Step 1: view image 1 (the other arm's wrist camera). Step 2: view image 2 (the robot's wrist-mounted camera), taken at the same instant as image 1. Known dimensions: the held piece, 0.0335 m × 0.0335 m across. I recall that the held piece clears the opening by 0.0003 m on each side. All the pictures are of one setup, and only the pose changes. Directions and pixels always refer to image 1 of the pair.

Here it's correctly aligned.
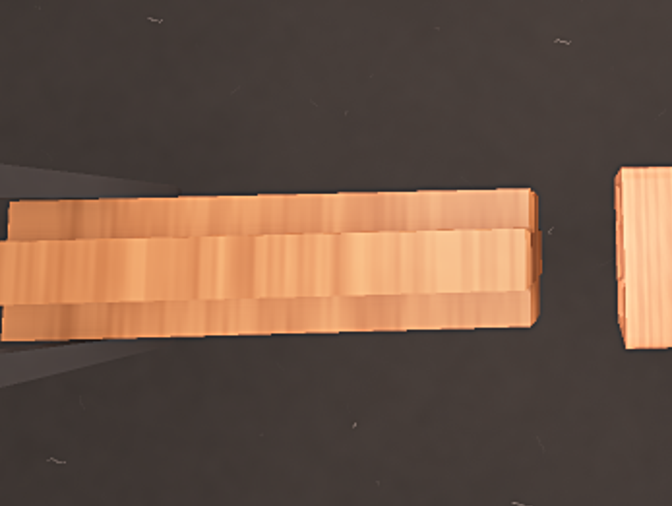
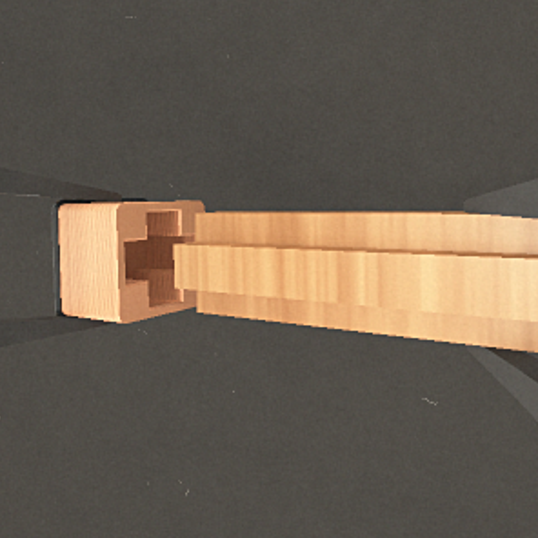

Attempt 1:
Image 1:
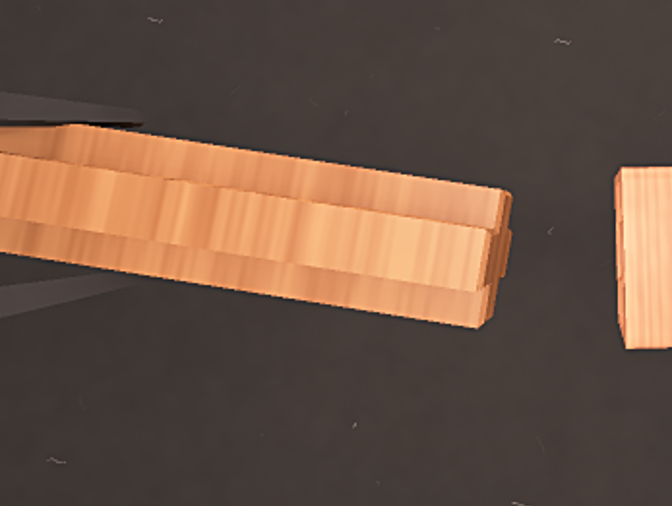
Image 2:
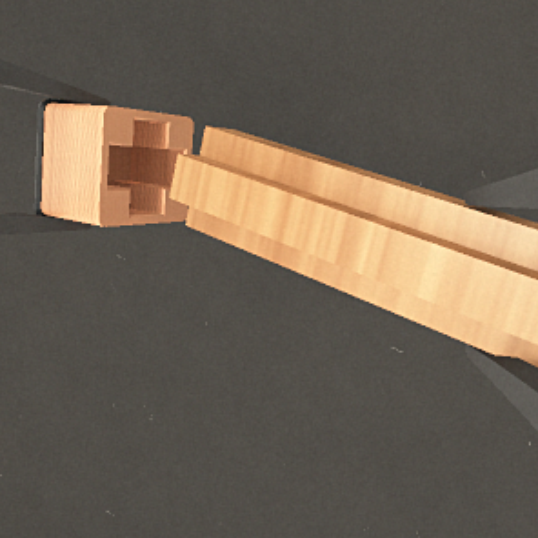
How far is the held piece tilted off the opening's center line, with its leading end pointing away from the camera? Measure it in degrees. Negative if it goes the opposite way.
-1

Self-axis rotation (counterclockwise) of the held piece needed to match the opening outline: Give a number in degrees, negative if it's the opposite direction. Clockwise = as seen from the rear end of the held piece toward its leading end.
0

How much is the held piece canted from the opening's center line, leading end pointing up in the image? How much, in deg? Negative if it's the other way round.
-10

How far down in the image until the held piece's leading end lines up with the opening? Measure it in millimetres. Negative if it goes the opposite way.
-0.3

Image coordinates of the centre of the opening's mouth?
[619, 252]
